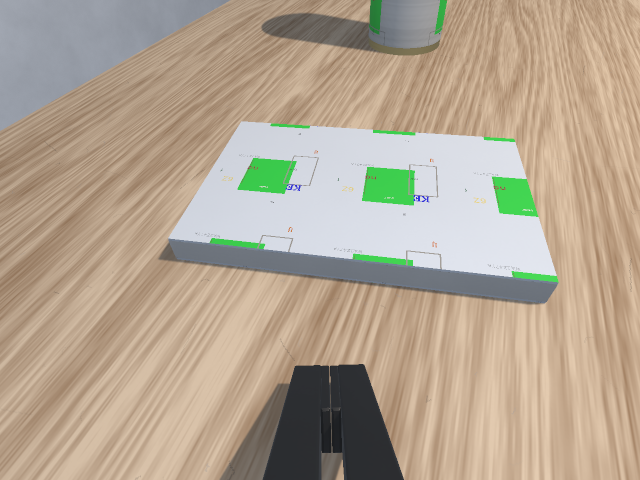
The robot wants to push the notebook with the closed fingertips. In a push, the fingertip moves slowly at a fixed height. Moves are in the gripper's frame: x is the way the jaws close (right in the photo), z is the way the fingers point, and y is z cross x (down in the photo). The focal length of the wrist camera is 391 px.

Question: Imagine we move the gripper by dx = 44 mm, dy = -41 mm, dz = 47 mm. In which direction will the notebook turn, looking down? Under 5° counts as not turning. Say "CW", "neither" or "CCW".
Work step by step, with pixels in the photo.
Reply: The push goes from (330, 383) to (440, 221).
In the photo, it goes mostly up.
The center of mass is at (361, 193).
The push's line passes right of the center of mass.
Pushing up, right of the center of mass, turns it counterclockwise.
Answer: CCW

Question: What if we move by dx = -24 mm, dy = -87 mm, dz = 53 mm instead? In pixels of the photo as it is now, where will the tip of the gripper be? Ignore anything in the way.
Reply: (260, 105)

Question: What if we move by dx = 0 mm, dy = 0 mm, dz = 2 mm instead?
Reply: (329, 379)
